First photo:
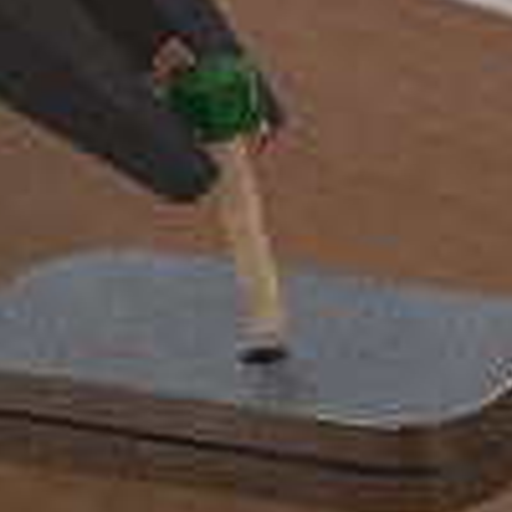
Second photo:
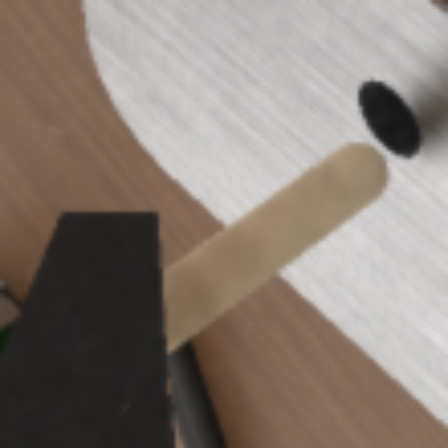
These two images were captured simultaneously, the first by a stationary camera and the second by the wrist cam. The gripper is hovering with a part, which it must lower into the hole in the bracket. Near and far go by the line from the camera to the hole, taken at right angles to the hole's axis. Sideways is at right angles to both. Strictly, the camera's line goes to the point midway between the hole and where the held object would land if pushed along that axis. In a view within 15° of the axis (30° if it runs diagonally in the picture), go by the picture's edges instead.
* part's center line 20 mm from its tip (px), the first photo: x=237, y=196
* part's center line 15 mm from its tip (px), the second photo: x=235, y=261
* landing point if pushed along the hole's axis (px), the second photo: x=392, y=149
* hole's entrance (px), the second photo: x=389, y=119
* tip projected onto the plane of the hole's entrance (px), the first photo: x=272, y=348
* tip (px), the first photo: x=271, y=337
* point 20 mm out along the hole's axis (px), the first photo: x=243, y=212

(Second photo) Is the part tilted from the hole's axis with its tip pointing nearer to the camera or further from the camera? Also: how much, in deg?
further, 5°

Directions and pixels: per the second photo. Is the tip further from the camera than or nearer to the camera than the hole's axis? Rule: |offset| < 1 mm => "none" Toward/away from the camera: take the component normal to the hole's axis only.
further
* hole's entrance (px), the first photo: x=265, y=356
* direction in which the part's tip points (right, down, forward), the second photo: [0.68, -0.42, 0.60]
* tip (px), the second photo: x=377, y=159
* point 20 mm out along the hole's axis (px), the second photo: x=185, y=259
